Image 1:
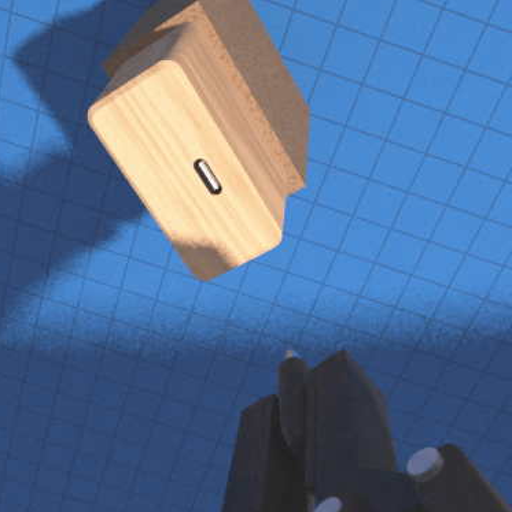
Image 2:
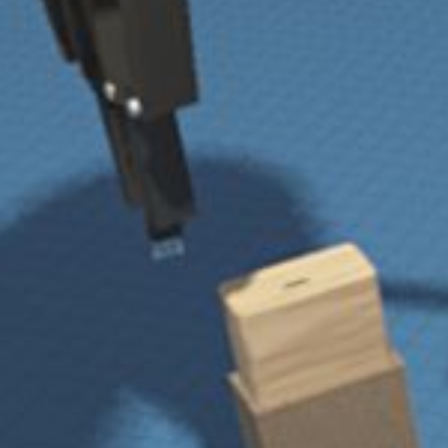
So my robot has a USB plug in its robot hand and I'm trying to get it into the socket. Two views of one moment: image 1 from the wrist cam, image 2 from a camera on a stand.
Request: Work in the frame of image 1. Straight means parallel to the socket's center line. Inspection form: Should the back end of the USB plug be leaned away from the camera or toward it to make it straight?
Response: The back end should be leaned 9° away from the camera.

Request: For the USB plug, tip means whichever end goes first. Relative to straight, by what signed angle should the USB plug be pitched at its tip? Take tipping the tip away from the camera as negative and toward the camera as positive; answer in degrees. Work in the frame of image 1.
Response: +9°

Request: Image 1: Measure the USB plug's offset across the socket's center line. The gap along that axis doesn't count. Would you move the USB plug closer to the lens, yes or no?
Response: Yes

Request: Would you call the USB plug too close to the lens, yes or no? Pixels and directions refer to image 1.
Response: No

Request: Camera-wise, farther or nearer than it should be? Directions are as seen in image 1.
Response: Farther

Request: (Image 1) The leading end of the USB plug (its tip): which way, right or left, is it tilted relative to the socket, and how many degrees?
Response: Left, 3°

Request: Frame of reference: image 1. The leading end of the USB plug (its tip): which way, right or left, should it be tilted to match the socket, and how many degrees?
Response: Right, 3°

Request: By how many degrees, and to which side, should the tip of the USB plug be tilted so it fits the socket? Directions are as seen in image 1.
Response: 3° to the right

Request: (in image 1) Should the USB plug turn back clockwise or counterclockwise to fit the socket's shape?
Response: clockwise

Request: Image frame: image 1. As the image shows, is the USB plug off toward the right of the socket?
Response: Yes

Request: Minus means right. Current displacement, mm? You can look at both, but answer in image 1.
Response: -25.1 mm
